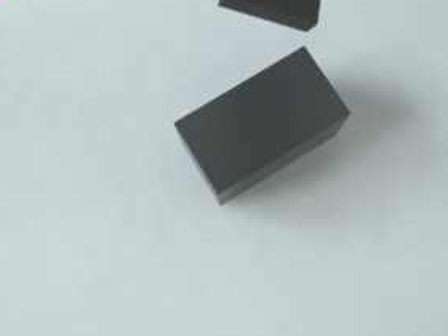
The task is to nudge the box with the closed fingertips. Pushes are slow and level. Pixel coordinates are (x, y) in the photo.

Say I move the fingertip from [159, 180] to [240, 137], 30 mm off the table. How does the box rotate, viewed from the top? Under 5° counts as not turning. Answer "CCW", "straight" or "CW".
straight
